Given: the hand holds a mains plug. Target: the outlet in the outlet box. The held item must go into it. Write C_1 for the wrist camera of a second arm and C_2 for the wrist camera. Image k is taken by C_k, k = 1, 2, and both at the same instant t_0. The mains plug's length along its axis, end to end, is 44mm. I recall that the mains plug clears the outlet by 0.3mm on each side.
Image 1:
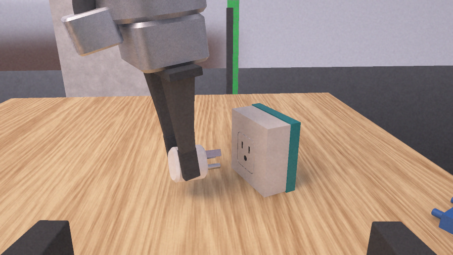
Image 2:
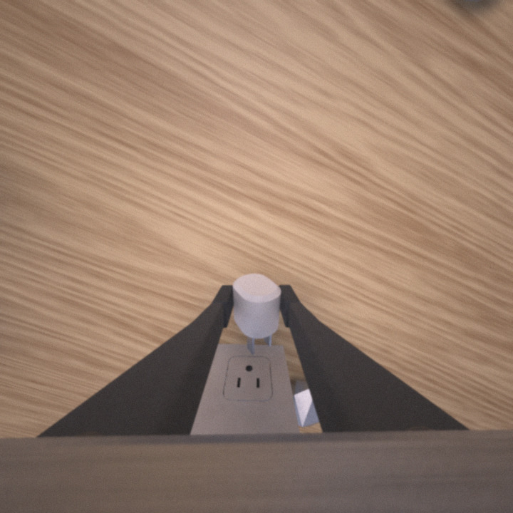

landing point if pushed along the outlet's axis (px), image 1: [243, 153]
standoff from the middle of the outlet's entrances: 26 mm
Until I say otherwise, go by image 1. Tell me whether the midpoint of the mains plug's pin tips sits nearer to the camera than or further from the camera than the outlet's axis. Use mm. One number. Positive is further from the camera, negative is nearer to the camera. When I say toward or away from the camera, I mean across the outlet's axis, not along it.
5
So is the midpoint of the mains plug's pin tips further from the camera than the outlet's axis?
yes
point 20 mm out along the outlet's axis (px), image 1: [226, 156]
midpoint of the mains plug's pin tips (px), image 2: [255, 341]
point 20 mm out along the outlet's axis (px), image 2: [249, 351]
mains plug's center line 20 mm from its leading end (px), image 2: [255, 317]
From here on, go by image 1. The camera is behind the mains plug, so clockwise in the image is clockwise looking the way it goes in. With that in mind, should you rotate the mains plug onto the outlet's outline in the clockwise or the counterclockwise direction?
Rotate it in the clockwise direction.
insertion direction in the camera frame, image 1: [0.90, -0.16, 0.42]
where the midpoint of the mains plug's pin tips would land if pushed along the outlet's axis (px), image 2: [254, 372]
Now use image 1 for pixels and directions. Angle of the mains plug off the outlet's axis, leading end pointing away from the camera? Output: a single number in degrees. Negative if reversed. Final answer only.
3
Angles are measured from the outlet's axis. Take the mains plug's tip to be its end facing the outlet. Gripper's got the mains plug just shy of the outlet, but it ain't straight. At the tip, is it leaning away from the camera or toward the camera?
Away
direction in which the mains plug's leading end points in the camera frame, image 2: [-0.02, 0.93, 0.36]
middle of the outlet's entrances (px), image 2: [248, 375]
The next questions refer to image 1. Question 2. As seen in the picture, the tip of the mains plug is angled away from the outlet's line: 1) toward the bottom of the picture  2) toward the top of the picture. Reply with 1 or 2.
1
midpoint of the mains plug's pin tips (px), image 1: [218, 159]
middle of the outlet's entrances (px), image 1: [245, 152]
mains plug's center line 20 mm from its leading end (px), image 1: [198, 161]
